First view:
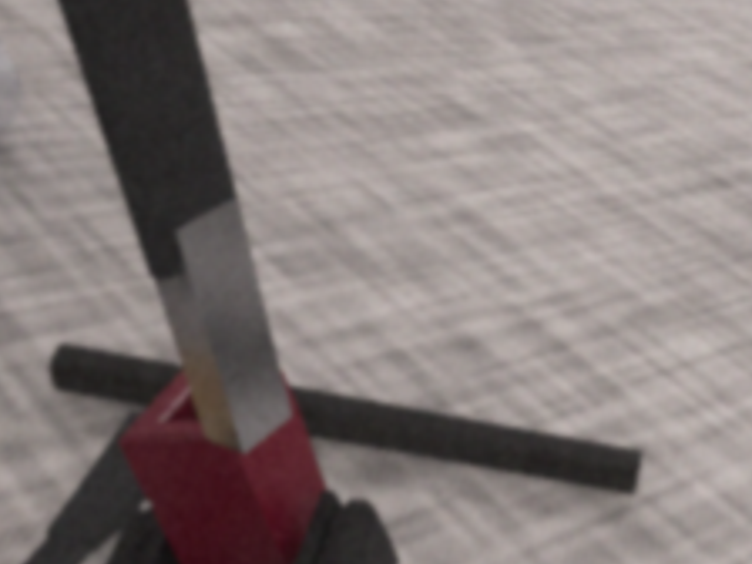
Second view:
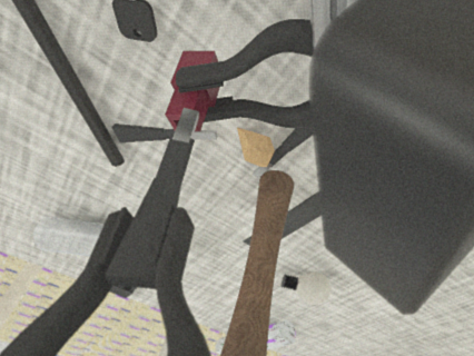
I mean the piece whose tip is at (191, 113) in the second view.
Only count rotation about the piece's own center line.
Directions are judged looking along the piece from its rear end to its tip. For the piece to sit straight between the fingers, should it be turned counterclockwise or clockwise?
Counterclockwise
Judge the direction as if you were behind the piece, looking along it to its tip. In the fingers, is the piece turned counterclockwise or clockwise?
Clockwise
